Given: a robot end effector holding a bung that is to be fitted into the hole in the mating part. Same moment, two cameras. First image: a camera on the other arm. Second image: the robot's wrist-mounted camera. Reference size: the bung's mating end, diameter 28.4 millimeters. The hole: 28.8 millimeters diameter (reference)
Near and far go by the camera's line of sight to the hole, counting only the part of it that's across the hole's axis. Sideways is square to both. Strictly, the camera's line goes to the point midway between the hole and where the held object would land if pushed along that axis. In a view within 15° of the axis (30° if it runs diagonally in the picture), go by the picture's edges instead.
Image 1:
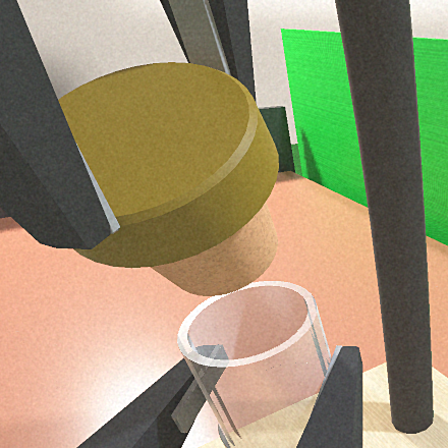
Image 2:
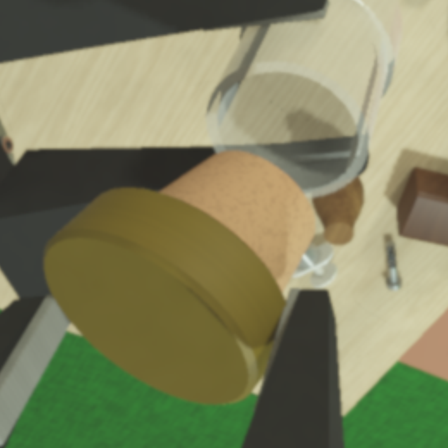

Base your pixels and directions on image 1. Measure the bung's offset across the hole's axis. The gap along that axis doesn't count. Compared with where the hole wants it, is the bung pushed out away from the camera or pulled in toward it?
Pulled in
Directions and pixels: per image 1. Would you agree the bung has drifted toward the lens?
Yes
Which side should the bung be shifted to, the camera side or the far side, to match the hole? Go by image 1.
The far side, 2 mm.
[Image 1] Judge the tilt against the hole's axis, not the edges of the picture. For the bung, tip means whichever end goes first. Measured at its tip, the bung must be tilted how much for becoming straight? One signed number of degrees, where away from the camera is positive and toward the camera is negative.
-17.9°
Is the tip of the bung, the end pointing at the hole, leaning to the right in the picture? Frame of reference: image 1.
Yes
